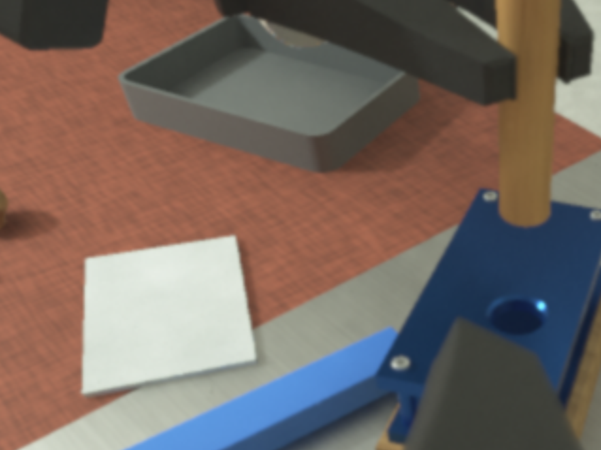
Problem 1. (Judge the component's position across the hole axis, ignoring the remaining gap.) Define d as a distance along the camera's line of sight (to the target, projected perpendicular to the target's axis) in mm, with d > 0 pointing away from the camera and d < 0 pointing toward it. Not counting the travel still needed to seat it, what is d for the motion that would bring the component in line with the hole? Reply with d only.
-3

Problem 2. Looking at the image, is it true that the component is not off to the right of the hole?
No

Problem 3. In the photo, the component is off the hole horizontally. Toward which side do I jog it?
The left side

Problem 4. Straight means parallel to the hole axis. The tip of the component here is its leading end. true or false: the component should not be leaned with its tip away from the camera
true
